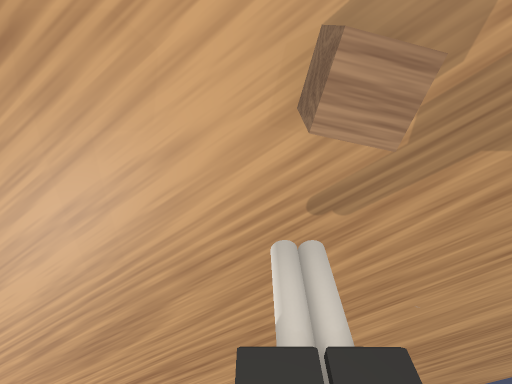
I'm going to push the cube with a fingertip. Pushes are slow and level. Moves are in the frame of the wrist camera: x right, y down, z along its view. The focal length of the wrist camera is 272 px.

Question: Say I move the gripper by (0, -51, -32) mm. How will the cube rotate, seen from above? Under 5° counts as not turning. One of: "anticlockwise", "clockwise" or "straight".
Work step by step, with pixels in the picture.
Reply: The push goes from (297, 248) to (314, 97).
In the picture, it goes mostly up.
The center of mass is at (357, 86).
The push's line passes left of the center of mass.
Pushing up, left of the center of mass, turns it clockwise.
Answer: clockwise
